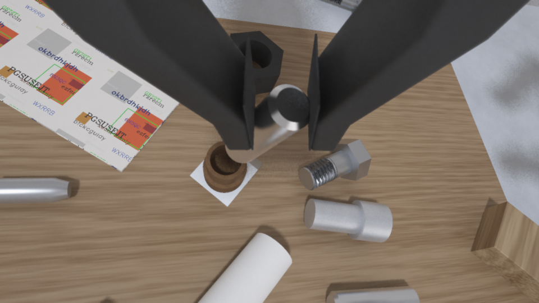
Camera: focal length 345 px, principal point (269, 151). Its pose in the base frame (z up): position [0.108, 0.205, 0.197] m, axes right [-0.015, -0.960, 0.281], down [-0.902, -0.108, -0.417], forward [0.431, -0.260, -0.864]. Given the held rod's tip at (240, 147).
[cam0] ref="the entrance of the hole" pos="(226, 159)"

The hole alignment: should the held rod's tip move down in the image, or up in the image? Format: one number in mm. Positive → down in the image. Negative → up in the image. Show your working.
Tip at (240, 147), hole at (226, 159)
Gap along the axis ≈ 22.2 mm
Pushed straight in, it lands at (237, 158)
Its miss has a component of 1.4 px up in the image
Scale that way ≈ 1.87 px/mm
Offset = 1.4 / 1.87 = 0.7 mm
Answer: +0.7
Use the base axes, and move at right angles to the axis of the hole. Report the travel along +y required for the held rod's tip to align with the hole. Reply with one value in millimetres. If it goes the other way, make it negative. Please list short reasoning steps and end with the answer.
Move right ≈ -6.1 mm, along [0.01, -0.99, 0.14]
Move down in the image ≈ 0.8 mm, along [-0.98, -0.04, -0.17]
y: -6.1 × -0.99 + 0.8 × -0.04 = 6.0 mm
Answer: +6.0
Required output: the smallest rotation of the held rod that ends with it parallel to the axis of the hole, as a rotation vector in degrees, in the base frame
[-14, 0, -2]
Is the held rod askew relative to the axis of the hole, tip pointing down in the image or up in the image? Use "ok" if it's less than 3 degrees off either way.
ok
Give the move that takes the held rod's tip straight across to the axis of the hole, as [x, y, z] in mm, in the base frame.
[-0.8, 6.0, -1.0]
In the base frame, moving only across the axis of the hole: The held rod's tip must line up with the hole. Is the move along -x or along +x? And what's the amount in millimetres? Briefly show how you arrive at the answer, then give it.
Move right ≈ -6.1 mm, along [0.01, -0.99, 0.14]
Move down in the image ≈ 0.8 mm, along [-0.98, -0.04, -0.17]
x: -6.1 × 0.01 + 0.8 × -0.98 = -0.8 mm
Answer: -x, 0.8 mm
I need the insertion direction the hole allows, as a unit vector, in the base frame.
[0.18, -0.13, -0.98]
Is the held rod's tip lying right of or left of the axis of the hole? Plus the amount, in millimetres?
right, 6.1 mm
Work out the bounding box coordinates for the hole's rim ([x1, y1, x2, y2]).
[210, 144, 241, 175]
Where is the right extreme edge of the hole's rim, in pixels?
(241, 160)
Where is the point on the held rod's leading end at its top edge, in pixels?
(241, 134)
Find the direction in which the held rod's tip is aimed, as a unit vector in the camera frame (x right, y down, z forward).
[-0.39, 0.24, 0.89]
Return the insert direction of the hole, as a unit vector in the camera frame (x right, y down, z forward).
[-0.15, 0.26, 0.95]
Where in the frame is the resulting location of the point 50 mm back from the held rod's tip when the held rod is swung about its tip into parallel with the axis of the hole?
(251, 104)
